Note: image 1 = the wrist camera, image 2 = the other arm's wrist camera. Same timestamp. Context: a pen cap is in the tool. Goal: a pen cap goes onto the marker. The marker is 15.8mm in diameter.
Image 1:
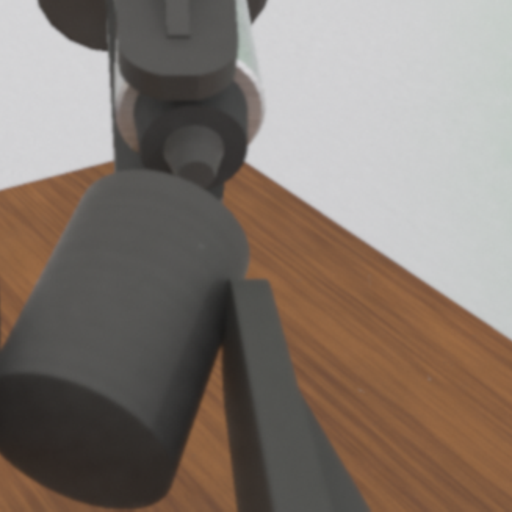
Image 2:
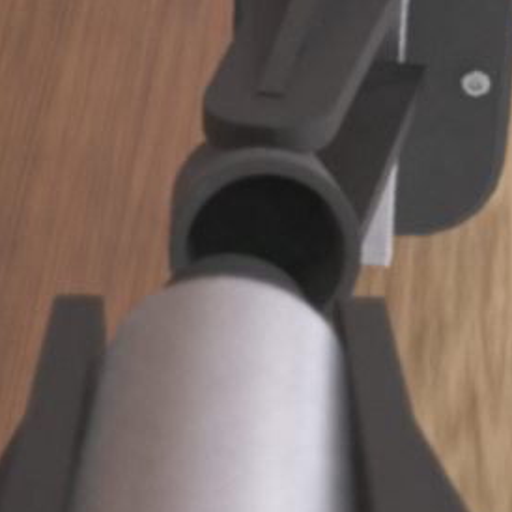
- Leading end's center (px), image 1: [162, 236]
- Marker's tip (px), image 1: [195, 176]
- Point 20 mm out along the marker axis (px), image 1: [205, 284]
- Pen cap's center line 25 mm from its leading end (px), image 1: [87, 406]
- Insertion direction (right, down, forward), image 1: [0.08, -0.58, 0.81]
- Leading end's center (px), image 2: [265, 253]
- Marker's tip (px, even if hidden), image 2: [235, 287]
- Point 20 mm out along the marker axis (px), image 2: [246, 188]
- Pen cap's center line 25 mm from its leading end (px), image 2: [252, 211]
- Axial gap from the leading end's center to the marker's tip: 14.5 mm
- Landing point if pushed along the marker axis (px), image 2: [259, 331]
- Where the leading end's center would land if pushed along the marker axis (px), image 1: [158, 160]
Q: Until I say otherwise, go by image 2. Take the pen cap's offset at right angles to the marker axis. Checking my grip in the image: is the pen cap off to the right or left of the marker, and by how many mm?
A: Right, 2.7 mm
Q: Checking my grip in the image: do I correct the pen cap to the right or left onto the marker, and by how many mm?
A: Left, 2.7 mm
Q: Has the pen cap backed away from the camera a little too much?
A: Yes
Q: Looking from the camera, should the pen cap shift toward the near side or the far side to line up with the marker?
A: Near side
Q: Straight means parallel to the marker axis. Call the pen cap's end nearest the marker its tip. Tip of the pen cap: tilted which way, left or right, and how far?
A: 4° to the right
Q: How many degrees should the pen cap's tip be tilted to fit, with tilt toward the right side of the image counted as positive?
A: -4°
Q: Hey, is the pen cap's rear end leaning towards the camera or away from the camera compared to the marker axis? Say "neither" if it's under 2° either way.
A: Away
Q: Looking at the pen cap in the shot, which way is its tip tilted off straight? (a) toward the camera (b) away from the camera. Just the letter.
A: a
